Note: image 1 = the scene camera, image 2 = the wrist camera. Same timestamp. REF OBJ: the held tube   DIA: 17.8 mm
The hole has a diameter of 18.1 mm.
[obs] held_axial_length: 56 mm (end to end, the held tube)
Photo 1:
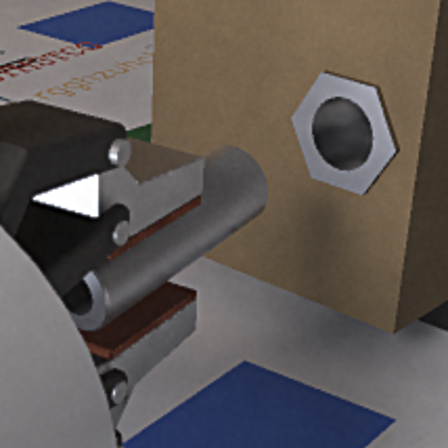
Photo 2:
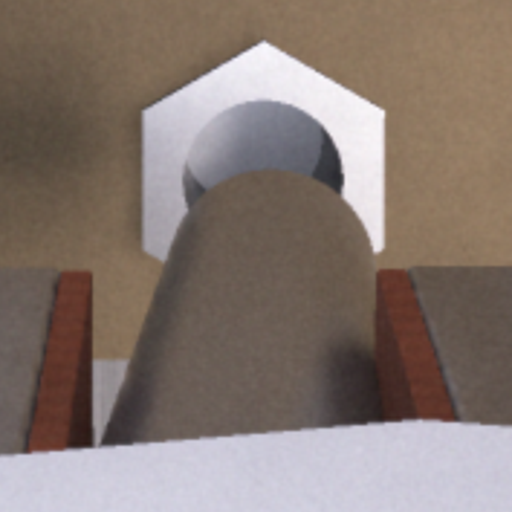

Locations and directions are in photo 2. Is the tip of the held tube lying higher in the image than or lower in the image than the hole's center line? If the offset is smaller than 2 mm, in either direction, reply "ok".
ok
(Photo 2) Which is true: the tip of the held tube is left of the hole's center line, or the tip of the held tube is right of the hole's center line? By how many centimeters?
left, 0.13 cm
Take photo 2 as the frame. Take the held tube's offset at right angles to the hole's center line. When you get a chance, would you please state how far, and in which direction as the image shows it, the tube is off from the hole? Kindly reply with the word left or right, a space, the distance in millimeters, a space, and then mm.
left 1.3 mm
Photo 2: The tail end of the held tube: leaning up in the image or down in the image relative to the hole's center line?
down
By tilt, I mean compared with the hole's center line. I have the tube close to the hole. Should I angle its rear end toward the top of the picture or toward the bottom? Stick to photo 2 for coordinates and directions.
Top
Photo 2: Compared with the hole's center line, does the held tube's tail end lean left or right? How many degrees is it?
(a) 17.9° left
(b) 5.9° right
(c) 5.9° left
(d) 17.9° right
c
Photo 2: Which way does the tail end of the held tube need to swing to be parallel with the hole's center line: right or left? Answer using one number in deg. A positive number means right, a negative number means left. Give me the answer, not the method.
+5.9
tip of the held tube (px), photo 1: [235, 183]
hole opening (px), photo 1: [342, 134]
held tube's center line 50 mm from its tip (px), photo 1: [91, 279]
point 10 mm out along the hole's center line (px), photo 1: [318, 144]
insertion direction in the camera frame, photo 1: [0.63, -0.38, 0.68]
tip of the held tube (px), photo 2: [272, 270]
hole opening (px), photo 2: [263, 180]
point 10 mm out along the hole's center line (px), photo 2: [268, 198]
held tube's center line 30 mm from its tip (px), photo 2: [250, 419]
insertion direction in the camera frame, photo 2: [-0.03, -0.03, 1.00]
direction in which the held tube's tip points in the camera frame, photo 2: [0.08, -0.11, 0.99]
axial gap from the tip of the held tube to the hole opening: 4.12 cm
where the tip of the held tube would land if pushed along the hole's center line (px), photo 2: [251, 177]
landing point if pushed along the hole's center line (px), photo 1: [340, 139]
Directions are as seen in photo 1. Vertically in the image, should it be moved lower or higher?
Higher
